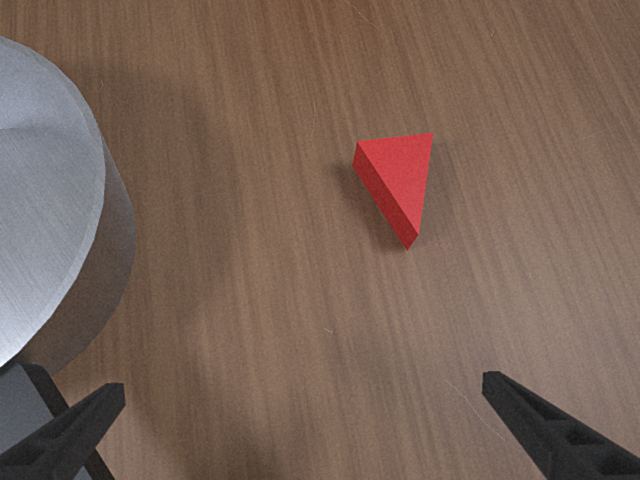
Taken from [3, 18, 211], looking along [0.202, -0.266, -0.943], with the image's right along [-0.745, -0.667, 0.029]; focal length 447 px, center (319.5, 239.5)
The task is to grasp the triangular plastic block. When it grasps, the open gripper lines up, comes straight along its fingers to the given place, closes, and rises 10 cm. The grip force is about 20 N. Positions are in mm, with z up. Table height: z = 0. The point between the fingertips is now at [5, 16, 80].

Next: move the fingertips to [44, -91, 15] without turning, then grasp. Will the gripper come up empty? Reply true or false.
false
